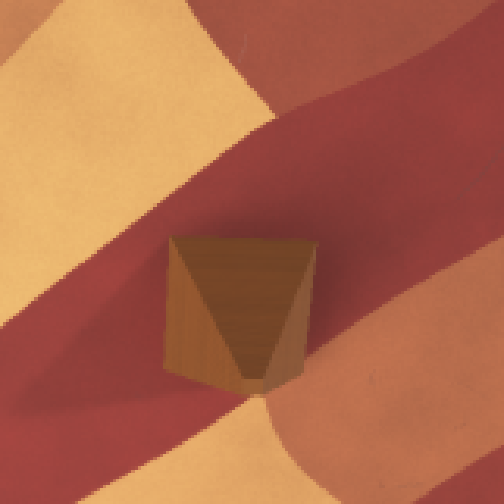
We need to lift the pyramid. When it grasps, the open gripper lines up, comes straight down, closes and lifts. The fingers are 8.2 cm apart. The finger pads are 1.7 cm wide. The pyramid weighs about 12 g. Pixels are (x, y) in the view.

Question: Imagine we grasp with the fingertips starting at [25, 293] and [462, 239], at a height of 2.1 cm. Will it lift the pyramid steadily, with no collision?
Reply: No.
